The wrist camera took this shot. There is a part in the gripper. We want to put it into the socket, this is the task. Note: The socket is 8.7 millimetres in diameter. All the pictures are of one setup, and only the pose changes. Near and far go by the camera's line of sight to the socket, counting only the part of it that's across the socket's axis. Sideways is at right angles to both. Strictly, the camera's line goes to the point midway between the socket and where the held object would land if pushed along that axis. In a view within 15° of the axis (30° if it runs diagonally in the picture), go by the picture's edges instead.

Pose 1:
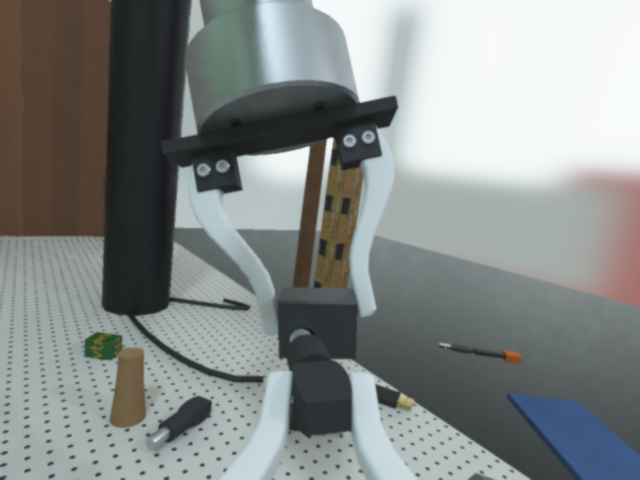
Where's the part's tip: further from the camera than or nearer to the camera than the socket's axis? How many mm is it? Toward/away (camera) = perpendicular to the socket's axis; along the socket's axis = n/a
0 mm
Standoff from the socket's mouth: 1 mm

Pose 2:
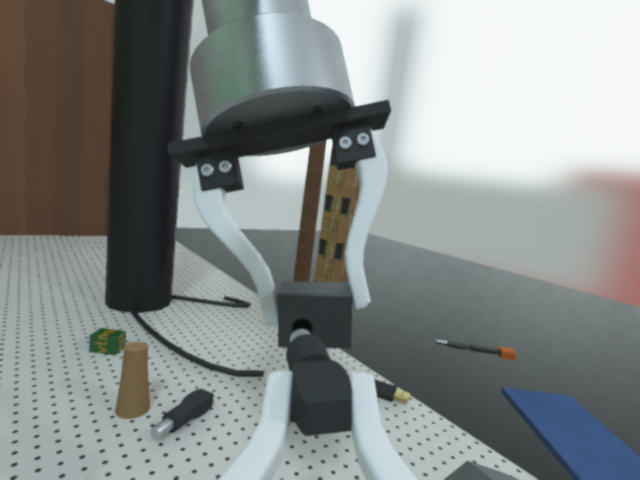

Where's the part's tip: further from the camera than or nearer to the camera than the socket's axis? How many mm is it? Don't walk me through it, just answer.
0 mm
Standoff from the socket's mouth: 11 mm

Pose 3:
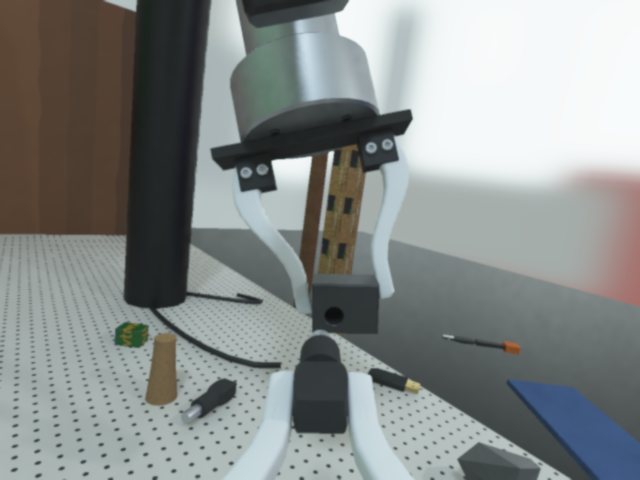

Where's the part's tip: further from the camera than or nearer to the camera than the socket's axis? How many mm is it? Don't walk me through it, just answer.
0 mm
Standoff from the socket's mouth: 27 mm

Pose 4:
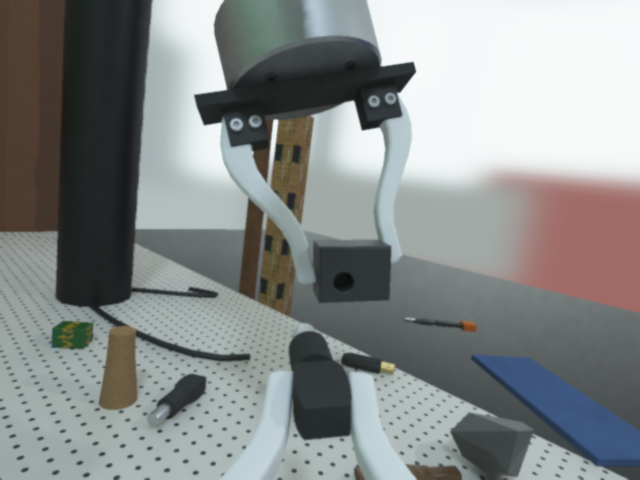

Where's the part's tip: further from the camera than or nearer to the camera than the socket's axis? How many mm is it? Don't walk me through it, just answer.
6 mm further
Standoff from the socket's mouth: 11 mm
